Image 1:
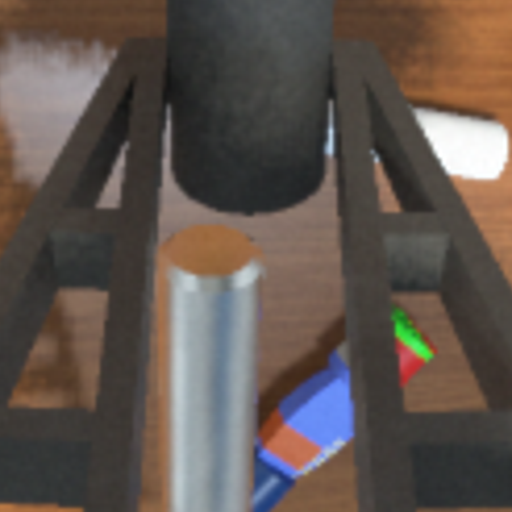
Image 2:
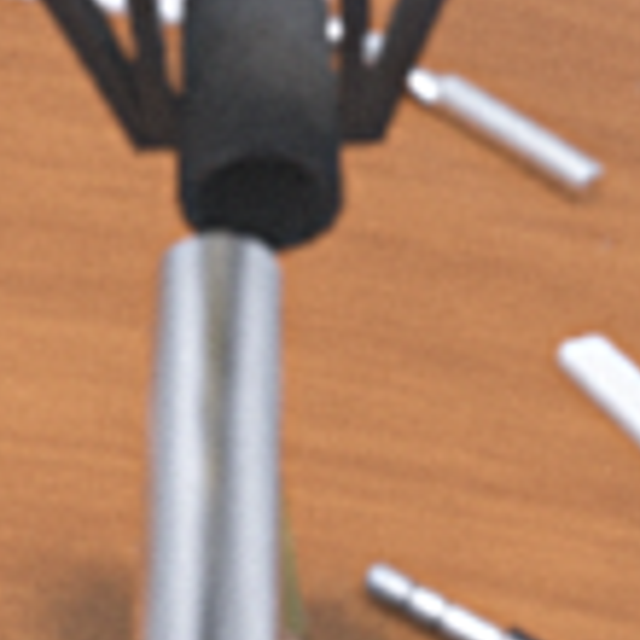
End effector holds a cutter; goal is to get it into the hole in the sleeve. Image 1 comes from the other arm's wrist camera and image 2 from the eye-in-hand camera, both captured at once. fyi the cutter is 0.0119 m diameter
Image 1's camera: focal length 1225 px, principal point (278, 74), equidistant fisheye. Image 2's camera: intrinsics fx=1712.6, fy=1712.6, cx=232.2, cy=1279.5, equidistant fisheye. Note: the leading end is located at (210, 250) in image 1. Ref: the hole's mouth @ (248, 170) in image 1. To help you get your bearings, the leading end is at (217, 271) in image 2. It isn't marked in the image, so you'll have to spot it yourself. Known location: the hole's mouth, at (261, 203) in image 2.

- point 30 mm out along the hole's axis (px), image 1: (248, 372)
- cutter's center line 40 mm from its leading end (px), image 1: (207, 486)
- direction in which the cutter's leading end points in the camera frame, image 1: [0.05, -0.86, -0.50]
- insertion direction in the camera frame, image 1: [0.02, -0.86, -0.51]
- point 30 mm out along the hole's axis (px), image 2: (269, 432)
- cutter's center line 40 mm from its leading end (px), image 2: (208, 616)
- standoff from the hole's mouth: 10.2 mm
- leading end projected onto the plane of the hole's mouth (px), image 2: (216, 199)
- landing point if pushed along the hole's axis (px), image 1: (209, 175)
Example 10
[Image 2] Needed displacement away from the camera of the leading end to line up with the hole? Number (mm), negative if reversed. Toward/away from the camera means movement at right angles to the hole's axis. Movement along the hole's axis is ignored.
0.6
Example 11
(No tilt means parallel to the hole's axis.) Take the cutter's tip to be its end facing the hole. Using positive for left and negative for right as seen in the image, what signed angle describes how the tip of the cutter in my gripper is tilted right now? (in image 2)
-2°
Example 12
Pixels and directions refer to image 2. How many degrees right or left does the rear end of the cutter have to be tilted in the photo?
2° right.
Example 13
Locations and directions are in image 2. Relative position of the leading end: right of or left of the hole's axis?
left
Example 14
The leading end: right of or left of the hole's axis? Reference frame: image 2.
left
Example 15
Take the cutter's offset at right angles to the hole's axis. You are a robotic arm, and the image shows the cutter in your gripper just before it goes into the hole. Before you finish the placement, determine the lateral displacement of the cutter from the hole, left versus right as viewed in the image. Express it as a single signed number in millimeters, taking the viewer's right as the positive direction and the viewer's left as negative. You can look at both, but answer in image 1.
-4.2 mm
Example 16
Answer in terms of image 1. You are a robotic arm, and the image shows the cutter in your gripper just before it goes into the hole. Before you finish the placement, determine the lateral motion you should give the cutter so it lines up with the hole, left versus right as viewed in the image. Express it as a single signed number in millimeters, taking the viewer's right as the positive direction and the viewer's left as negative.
+4.2 mm
